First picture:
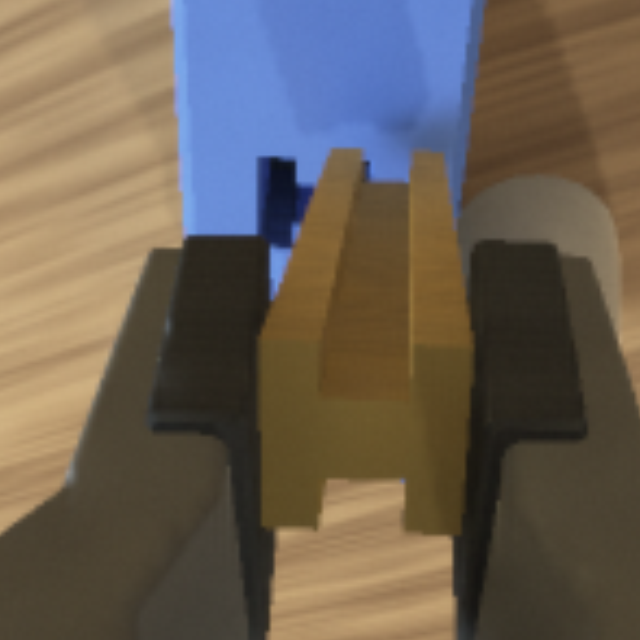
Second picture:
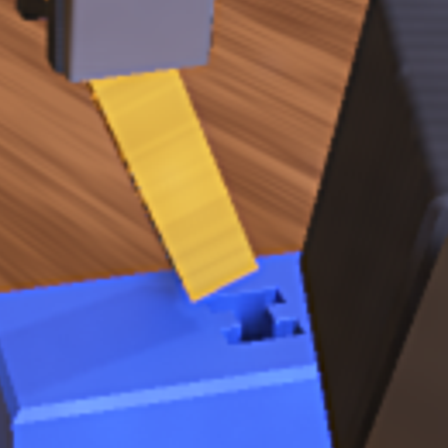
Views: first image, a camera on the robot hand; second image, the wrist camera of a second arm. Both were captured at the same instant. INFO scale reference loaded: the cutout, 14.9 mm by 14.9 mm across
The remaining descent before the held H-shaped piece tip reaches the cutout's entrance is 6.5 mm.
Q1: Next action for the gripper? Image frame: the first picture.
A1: Tilt the held H-shaped piece's back end 2° to the right and 23° further from the camera, pivoting on its leading end. Roll it 2° clockwise, as seen from its back end. Shift the held H-shaped piece 9 mm to the left and 6 mm further from the camera. Then guide it straight in.
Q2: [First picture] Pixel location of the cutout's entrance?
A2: (313, 206)
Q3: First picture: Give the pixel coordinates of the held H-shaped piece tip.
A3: (385, 204)
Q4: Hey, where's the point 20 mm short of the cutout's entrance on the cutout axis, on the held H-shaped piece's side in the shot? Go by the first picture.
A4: (305, 302)
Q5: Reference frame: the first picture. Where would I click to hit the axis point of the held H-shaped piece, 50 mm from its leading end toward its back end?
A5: (373, 333)
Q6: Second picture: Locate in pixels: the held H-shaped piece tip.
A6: (211, 264)
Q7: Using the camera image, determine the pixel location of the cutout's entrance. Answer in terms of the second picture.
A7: (253, 315)
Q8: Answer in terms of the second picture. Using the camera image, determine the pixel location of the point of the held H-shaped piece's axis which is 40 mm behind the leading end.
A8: (144, 111)
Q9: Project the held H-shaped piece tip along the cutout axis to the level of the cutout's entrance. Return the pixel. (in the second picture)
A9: (209, 291)
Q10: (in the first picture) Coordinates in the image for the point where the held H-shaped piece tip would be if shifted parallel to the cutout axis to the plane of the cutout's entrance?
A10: (385, 175)
